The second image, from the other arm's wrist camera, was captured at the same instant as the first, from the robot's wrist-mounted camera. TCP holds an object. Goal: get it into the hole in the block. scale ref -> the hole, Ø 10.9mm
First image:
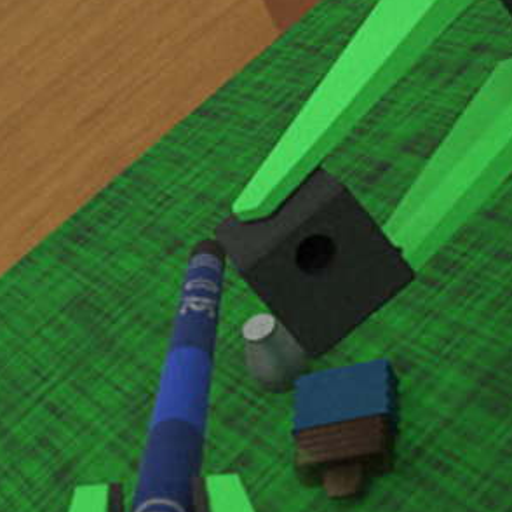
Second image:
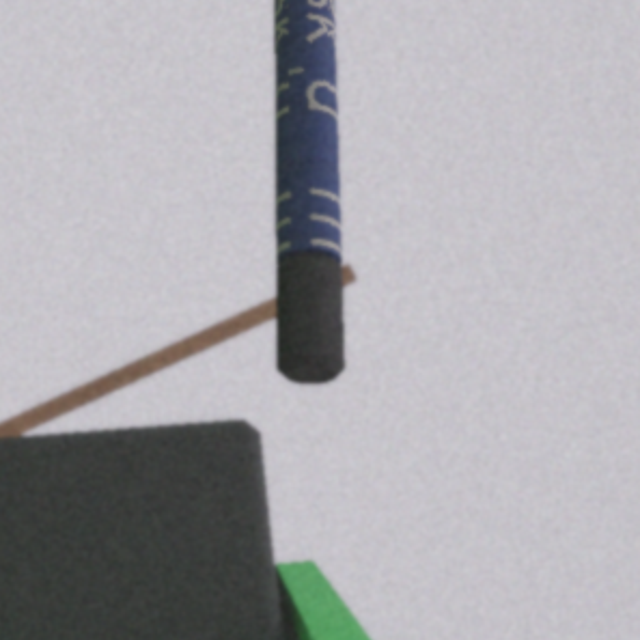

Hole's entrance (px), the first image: (317, 255)
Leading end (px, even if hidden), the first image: (208, 254)
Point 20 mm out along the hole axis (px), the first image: (338, 278)
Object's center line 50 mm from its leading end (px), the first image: (196, 324)
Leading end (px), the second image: (310, 376)
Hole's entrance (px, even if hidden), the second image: (147, 448)
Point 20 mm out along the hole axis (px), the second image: (132, 261)
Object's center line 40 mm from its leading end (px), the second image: (305, 86)
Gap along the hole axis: 9.7 mm
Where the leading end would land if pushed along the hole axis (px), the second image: (320, 458)
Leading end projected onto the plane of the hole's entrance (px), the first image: (202, 244)

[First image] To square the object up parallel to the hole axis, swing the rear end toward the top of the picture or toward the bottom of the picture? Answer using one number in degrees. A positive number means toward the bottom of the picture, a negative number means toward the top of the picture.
0

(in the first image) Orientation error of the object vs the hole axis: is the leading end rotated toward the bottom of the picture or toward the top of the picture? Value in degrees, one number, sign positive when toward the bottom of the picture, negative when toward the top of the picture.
0

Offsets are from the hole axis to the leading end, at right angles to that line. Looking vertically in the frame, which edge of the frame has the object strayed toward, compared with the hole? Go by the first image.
The top edge

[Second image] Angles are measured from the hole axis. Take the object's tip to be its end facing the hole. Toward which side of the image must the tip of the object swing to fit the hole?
Right

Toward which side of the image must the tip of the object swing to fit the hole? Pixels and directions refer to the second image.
Right
